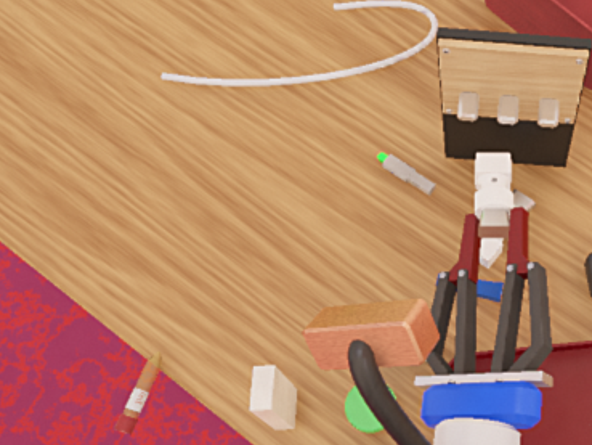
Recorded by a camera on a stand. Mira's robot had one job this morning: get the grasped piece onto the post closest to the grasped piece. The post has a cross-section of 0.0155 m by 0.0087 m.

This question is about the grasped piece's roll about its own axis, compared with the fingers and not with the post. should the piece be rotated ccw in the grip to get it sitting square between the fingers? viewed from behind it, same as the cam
yes
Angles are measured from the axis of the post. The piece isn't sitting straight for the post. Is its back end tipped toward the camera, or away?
Toward
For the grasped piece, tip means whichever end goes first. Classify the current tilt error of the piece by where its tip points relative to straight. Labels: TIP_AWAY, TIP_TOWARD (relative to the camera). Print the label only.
TIP_AWAY
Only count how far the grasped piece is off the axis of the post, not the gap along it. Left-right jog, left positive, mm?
-8.2 mm
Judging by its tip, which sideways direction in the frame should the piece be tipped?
Right
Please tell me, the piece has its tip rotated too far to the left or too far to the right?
Too far to the left.
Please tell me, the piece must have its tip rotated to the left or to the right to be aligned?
To the right.
